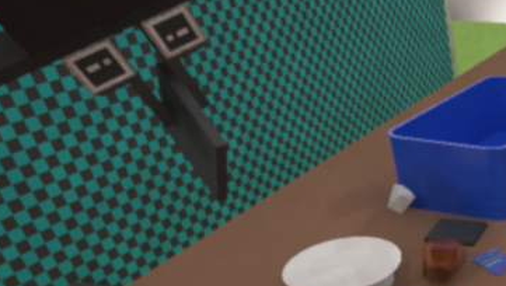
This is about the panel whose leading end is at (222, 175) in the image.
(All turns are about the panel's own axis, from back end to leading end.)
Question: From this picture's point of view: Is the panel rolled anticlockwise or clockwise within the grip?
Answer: clockwise
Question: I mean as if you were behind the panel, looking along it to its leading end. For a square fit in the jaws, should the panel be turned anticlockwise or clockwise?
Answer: clockwise
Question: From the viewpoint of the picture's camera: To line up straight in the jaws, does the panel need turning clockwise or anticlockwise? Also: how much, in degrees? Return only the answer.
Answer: anticlockwise, 19°
